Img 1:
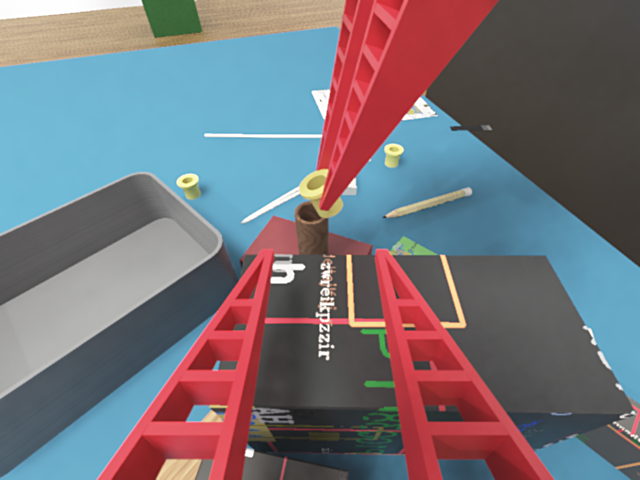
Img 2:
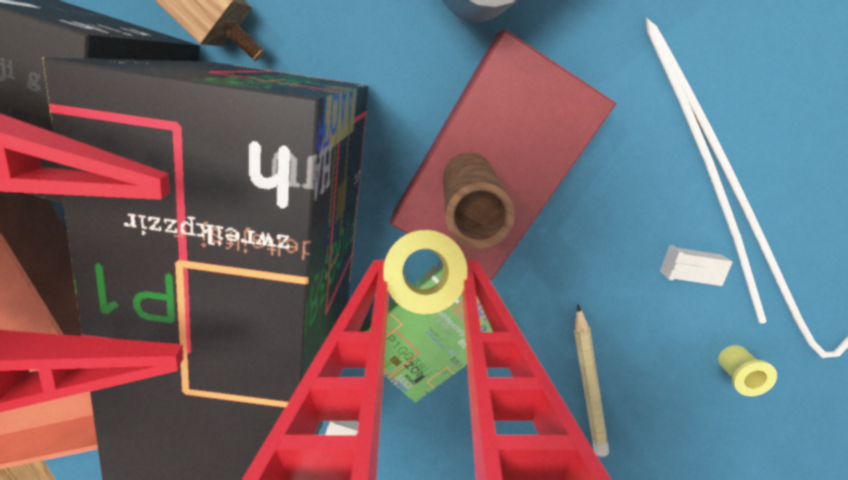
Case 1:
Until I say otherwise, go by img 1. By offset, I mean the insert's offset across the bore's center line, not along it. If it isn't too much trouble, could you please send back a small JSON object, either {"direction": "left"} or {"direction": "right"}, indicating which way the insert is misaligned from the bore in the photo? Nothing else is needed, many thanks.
{"direction": "right"}
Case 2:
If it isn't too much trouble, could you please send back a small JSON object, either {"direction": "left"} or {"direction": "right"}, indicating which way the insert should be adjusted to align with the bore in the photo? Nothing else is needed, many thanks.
{"direction": "left"}
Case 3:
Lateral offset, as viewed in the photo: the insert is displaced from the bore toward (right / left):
Right
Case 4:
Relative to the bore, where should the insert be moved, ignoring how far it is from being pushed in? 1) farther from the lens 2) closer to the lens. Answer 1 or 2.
1
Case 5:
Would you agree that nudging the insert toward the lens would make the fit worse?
Yes
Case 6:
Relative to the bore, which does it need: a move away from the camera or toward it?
away
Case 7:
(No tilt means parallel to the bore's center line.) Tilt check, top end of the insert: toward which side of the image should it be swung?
Right
